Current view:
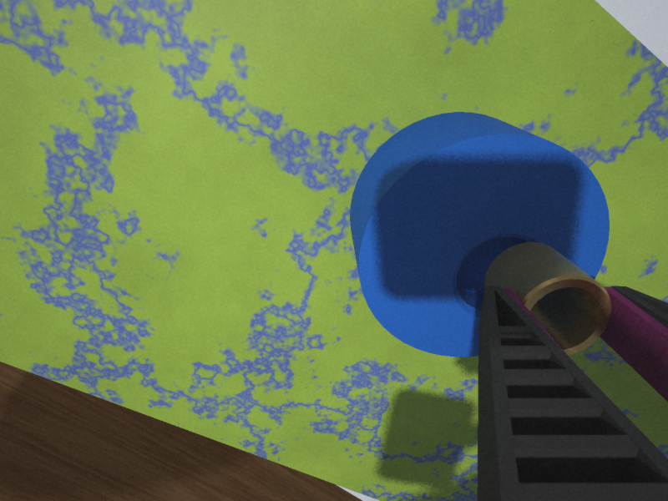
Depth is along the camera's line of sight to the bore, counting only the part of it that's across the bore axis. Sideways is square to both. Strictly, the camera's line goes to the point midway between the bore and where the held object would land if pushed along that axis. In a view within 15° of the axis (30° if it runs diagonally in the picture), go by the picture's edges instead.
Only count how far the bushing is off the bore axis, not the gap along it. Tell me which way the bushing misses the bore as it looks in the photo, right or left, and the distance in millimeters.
Right, 5.5 millimeters

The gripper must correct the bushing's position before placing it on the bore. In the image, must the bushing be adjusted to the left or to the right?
To the left

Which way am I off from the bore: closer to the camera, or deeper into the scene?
Closer to the camera.

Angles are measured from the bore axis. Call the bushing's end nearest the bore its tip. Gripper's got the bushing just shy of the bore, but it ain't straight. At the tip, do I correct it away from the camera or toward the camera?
Toward
